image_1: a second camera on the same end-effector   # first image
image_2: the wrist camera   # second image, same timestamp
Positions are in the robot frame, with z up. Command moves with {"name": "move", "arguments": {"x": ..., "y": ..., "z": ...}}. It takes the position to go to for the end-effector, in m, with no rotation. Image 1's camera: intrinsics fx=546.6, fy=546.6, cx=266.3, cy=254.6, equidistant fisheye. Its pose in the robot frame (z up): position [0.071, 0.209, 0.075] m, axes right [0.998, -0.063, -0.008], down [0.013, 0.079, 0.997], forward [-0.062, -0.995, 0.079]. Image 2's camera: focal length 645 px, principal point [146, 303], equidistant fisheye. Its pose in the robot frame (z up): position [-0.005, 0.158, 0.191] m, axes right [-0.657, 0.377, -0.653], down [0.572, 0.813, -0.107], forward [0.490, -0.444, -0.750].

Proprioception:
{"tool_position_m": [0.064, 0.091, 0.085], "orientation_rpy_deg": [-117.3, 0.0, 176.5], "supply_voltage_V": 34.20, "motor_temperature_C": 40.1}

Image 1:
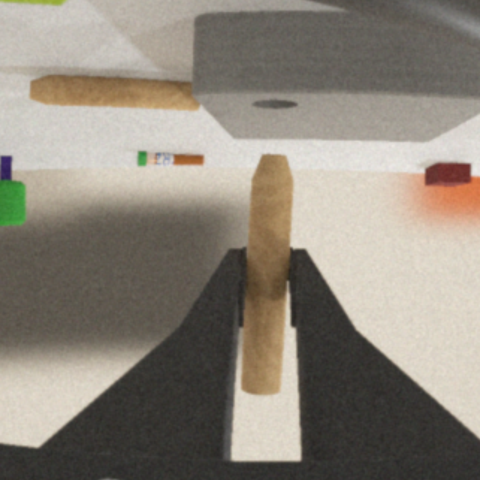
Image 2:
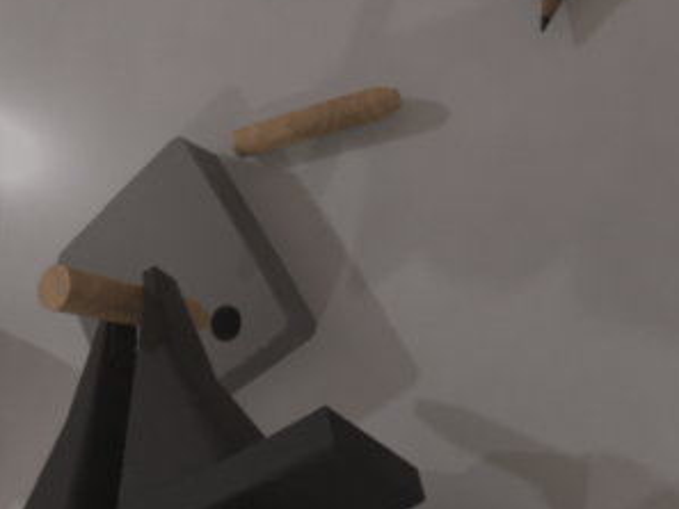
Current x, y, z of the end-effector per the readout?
[0.064, 0.091, 0.085]
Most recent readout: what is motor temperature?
40.1 C
